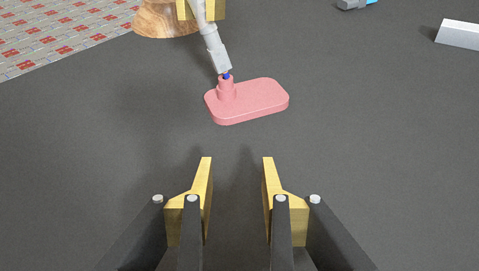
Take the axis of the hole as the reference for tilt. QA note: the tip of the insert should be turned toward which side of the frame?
Left
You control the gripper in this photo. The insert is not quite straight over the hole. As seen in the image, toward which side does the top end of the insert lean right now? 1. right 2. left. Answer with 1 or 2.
2
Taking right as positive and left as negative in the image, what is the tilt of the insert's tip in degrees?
16°
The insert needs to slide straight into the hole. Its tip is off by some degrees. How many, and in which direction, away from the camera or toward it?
6 degrees, toward the camera.
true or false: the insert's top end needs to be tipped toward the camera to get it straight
true
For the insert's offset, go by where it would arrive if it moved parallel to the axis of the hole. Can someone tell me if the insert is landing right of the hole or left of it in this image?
It's landing right of it.
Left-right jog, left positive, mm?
1.3 mm
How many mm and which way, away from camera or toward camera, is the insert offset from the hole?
3.5 mm toward the camera.
